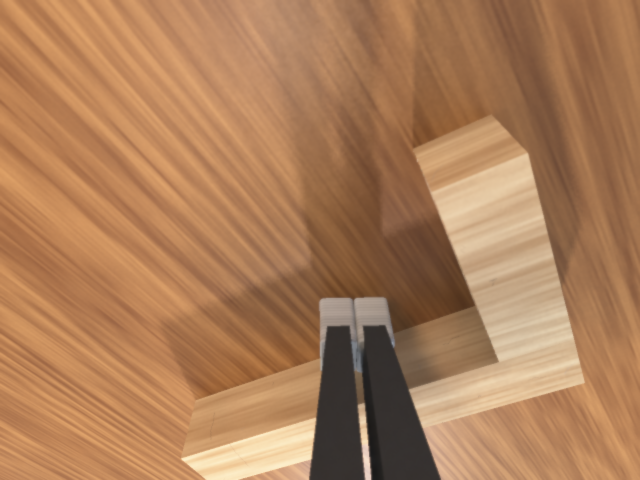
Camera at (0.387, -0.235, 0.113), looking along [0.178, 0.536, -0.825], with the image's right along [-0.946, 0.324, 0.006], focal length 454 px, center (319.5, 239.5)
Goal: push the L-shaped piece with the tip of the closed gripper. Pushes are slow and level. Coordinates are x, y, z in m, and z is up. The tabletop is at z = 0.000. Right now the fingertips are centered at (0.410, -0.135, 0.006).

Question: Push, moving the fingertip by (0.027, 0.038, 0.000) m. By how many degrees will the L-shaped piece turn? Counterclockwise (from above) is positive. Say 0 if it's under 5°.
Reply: 14

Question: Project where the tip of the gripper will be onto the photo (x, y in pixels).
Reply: (312, 401)

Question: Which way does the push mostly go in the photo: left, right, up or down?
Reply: down

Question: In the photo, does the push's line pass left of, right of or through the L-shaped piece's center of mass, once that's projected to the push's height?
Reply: Left of it

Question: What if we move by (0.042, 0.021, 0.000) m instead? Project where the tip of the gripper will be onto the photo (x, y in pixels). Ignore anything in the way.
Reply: (259, 382)

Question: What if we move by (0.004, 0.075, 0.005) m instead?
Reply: (396, 452)

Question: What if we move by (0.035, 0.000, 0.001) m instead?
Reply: (252, 341)
